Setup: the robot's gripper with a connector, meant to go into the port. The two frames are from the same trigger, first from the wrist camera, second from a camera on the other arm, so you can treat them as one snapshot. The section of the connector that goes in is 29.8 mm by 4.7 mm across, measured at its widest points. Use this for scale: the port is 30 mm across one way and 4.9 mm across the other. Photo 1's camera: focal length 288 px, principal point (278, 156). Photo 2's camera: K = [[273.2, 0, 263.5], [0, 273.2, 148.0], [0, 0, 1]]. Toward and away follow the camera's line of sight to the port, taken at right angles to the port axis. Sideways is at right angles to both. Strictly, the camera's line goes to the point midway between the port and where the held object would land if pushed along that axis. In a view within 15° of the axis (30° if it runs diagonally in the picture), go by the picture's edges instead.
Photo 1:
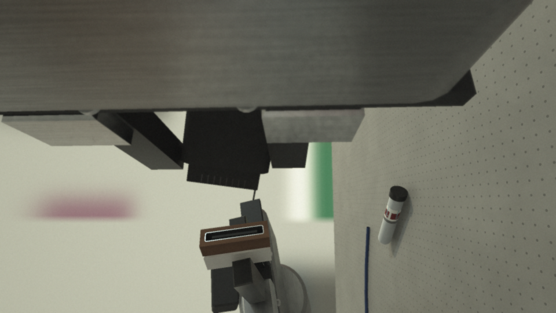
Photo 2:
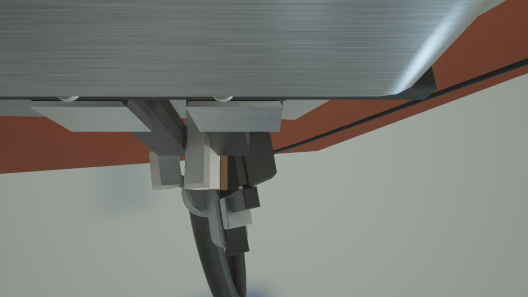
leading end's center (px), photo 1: (222, 184)
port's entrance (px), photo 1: (234, 233)
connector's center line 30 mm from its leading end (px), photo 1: (233, 114)
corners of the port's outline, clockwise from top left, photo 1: (205, 233), (262, 225), (263, 233), (205, 241)
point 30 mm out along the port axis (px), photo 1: (225, 193)
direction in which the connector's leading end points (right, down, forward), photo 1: [-0.18, 0.96, 0.20]
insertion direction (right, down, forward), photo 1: [0.04, 0.77, 0.63]
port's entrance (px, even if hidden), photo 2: (216, 152)
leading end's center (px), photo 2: (232, 163)
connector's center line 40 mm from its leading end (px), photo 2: (268, 154)
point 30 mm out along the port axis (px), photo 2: (234, 161)
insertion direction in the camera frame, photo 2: [-0.18, -0.19, -0.97]
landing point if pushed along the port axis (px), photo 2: (208, 152)
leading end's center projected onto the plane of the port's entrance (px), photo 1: (235, 239)
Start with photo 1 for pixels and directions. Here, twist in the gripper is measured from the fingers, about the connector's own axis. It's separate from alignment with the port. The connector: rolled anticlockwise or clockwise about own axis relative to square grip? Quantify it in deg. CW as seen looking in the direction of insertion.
anticlockwise, 10°
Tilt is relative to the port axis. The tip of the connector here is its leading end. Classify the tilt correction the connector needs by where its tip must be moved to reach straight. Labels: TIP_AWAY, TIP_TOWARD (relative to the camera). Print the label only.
TIP_AWAY
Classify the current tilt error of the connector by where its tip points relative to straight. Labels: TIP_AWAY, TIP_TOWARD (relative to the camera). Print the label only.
TIP_TOWARD
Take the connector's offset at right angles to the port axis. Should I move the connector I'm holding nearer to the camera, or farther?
I should move it farther.
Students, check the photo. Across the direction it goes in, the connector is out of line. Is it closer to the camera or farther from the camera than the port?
Closer
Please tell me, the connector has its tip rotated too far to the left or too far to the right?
Too far to the left.
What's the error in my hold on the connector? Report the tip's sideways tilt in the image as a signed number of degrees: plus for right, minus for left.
-20°
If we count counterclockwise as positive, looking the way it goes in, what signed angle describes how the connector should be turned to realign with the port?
2°
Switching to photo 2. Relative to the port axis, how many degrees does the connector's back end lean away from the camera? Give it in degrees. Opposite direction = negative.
-16
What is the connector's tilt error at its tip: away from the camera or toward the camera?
The tip is off by 16° away from the camera.
